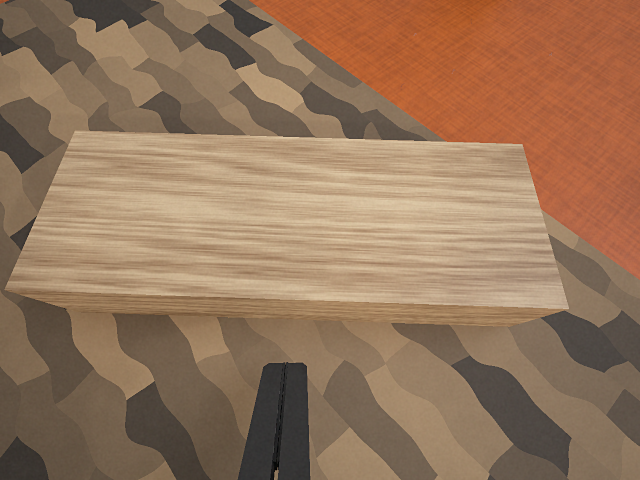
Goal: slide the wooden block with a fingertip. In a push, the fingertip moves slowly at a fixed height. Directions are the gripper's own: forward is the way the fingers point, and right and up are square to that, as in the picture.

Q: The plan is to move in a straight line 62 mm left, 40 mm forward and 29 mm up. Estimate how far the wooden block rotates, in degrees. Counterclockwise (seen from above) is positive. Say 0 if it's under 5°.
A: -15
